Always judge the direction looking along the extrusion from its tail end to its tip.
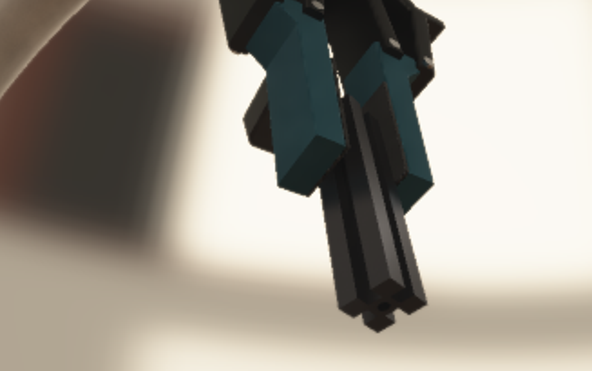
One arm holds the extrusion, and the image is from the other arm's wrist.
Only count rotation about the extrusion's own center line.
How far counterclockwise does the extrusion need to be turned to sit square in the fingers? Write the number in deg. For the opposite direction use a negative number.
-18
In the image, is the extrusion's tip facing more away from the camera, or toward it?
Toward
